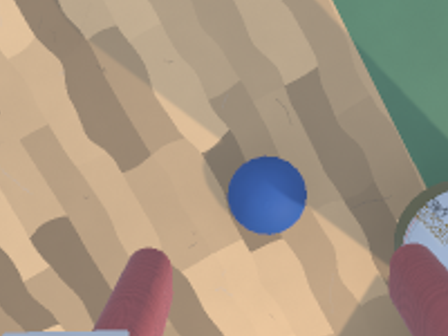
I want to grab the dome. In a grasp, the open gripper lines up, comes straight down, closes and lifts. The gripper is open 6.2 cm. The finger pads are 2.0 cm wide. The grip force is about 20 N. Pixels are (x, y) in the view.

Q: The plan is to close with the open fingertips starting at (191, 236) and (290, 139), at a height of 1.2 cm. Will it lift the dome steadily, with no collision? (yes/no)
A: no
